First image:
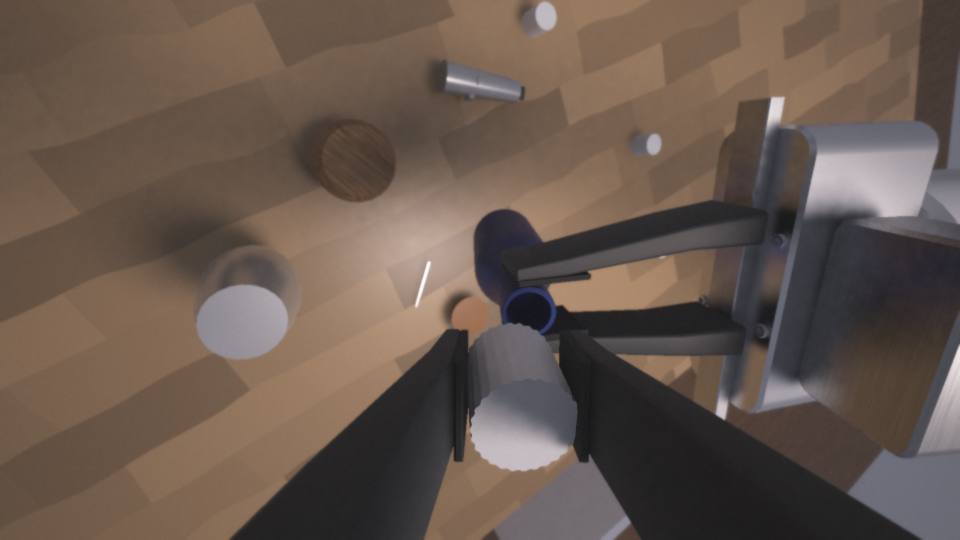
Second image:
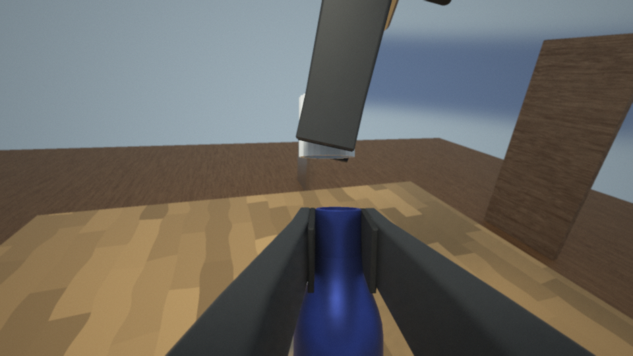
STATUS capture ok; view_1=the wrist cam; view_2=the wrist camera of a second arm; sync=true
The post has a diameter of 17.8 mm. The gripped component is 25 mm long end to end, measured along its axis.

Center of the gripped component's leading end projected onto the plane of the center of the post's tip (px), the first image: [502, 326]
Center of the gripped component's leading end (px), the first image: [509, 362]

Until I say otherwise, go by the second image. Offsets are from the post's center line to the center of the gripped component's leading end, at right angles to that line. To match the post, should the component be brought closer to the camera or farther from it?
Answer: Closer

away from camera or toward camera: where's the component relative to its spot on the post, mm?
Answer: away from camera, 8.1 mm
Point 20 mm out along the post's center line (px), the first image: [539, 345]
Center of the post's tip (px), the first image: [528, 313]
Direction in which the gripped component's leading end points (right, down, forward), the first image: [-0.08, -0.30, 0.95]

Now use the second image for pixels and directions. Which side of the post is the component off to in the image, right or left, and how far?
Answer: Left, 4.7 mm
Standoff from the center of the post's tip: 21.0 mm
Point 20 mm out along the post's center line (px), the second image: [338, 157]
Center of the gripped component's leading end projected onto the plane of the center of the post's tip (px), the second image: [326, 206]
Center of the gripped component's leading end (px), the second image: [326, 157]

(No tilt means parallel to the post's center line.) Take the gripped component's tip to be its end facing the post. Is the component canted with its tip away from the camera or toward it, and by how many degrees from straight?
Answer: Tip away from the camera, 3°

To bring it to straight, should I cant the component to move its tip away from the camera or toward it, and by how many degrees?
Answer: Tip toward the camera, 3°
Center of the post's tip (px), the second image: [338, 208]
